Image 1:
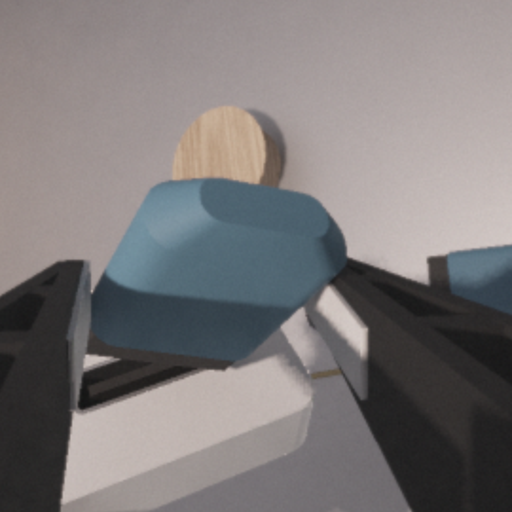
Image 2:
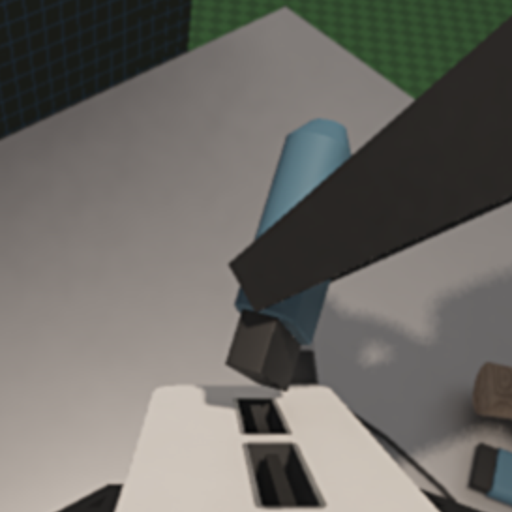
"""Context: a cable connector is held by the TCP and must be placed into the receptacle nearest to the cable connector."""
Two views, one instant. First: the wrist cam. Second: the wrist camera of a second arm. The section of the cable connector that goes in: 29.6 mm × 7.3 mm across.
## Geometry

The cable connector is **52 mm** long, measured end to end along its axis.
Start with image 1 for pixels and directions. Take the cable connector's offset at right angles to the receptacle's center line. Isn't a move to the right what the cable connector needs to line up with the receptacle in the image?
No

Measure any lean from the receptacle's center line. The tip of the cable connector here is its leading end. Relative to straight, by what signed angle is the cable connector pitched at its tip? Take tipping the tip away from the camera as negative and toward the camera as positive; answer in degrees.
-13°

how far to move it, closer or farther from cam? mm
closer, 0.8 mm

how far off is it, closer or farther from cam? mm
farther, 0.8 mm

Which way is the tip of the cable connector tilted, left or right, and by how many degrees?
Left, 18 degrees

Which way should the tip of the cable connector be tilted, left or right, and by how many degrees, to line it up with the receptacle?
Right, 18 degrees

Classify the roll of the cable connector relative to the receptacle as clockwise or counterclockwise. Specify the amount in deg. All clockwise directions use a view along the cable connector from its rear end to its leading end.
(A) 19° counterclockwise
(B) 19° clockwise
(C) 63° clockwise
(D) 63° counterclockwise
B

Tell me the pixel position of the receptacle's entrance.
(145, 368)

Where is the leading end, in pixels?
(154, 345)

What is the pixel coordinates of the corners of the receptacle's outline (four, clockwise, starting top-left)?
(68, 377), (205, 330), (222, 360), (79, 411)

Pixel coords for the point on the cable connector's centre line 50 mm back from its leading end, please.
(259, 213)

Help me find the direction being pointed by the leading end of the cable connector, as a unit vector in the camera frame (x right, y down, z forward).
[-0.30, 0.62, 0.73]

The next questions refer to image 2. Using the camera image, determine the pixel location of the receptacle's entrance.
(259, 414)

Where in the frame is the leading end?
(258, 379)

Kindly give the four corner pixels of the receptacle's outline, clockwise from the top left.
(236, 398), (271, 398), (288, 434), (244, 434)

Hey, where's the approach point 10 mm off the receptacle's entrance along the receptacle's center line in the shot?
(259, 366)

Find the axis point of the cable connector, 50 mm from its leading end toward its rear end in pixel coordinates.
(329, 150)

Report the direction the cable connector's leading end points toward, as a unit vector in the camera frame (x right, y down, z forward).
[-0.30, 0.95, -0.06]

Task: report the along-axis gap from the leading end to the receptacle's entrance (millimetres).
6.8 mm

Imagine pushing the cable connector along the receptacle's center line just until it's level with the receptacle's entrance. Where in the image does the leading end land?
(258, 412)

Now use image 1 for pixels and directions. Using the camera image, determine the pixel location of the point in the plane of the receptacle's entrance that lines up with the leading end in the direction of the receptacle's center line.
(154, 365)

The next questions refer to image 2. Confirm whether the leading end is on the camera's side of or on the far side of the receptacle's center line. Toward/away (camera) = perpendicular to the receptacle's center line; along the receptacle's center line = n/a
Far side

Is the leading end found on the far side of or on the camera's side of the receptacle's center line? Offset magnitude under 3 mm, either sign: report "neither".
neither
